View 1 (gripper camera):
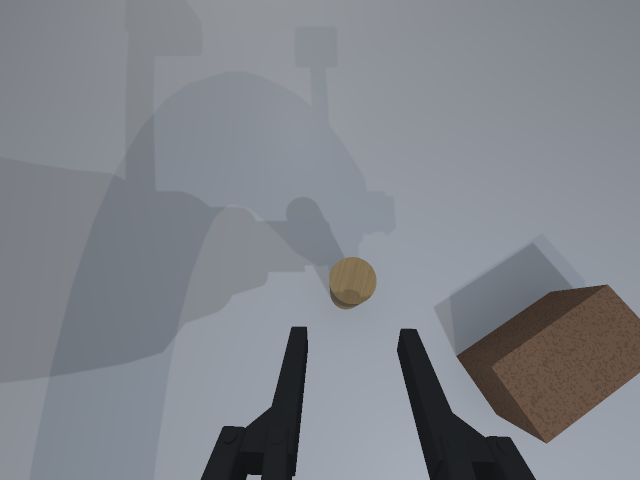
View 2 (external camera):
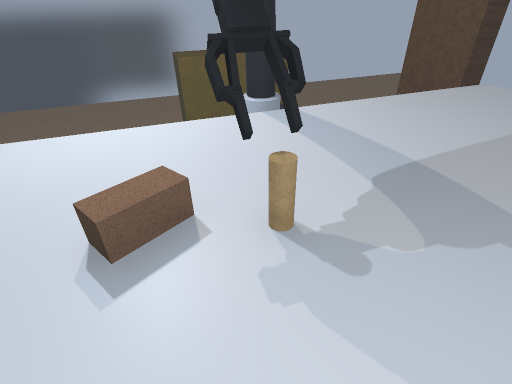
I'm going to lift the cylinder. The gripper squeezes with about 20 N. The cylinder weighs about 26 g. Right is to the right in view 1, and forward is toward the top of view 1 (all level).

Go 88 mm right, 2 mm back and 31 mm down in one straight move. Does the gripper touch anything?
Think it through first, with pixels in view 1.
Path of the gripper's tip: (352, 339) to (500, 339)
Height above the table: 90 mm to 59 mm
Nothing is in the way.
Answer: No.
